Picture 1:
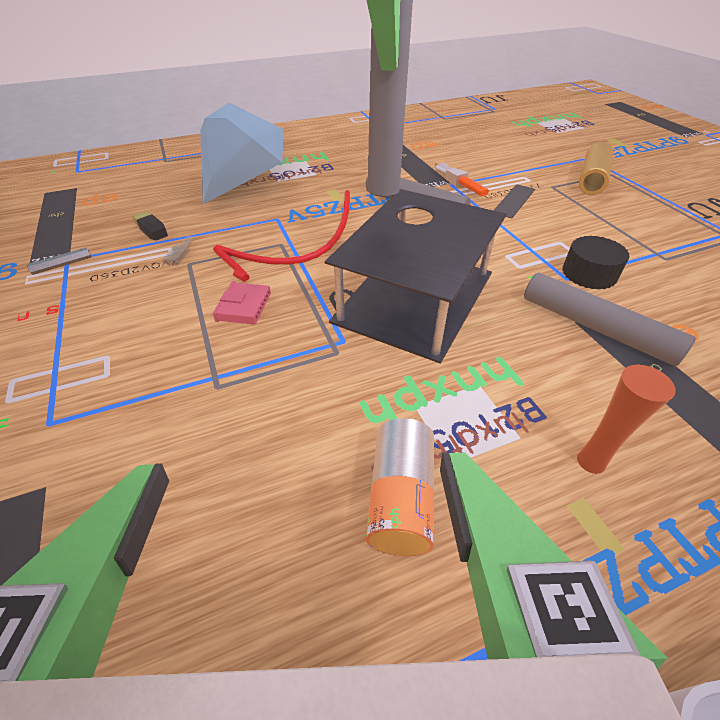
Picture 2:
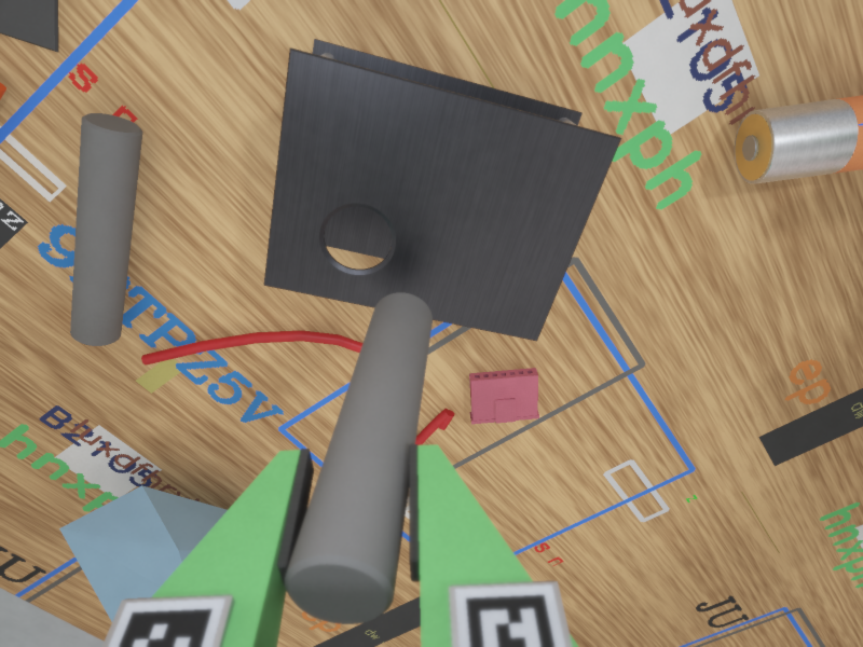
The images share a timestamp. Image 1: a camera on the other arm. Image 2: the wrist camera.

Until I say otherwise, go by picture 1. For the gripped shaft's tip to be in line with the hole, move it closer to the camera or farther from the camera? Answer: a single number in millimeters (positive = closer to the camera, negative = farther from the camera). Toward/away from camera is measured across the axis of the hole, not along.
-11.6
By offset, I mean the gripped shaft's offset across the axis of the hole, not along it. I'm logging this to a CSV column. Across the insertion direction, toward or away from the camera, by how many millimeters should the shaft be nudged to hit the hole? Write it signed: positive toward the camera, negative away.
-11.6
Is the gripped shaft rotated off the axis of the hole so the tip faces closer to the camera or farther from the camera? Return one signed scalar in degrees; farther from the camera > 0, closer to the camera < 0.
-6
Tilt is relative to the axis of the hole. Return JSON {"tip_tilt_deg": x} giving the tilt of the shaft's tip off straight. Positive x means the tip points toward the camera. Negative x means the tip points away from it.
{"tip_tilt_deg": 6}
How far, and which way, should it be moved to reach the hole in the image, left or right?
20.2 mm right
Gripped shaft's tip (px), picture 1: (383, 191)
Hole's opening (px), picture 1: (415, 214)
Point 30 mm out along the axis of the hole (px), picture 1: (419, 166)
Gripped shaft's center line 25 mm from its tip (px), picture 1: (385, 145)
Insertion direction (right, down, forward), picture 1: [0.01, 0.69, 0.72]
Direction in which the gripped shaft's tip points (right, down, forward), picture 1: [-0.01, 0.76, 0.65]
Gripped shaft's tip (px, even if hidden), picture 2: (403, 317)
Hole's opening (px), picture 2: (357, 240)
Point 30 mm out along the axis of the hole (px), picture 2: (348, 280)
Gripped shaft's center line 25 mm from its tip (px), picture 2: (392, 363)
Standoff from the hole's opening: 19.4 mm
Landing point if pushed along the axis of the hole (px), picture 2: (403, 289)
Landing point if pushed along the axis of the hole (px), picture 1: (382, 222)
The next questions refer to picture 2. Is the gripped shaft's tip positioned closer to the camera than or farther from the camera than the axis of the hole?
Farther
